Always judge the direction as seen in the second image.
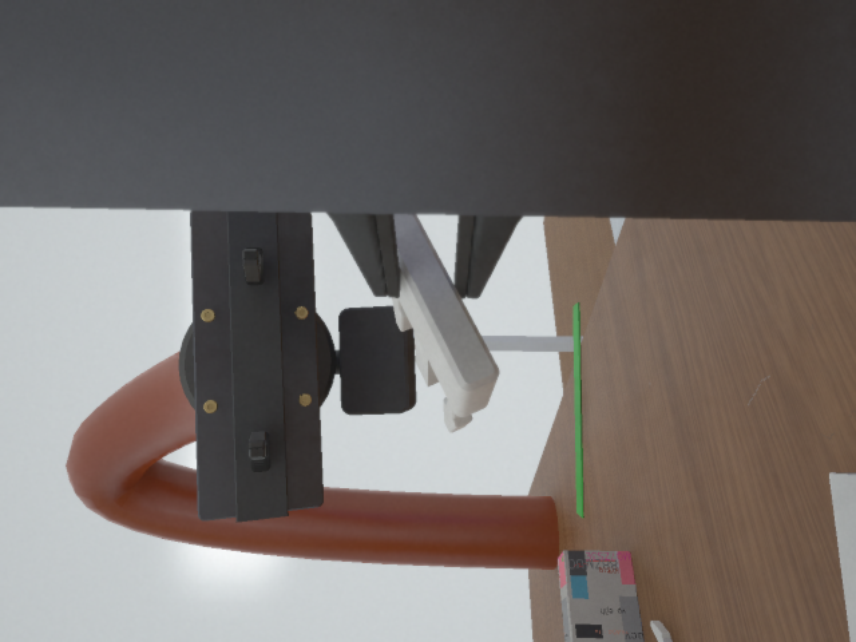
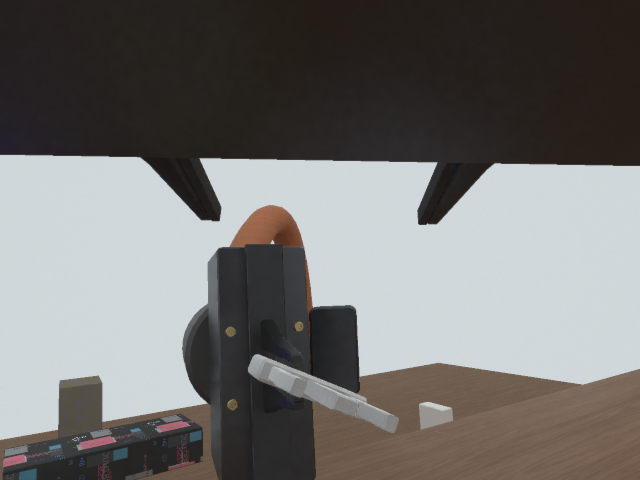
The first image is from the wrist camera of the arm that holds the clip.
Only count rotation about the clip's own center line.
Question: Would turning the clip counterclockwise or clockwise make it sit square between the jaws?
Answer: counterclockwise

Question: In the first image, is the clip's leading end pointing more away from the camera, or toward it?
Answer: away

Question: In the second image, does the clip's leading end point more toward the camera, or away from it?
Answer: toward

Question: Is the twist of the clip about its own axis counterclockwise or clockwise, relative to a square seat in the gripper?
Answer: clockwise
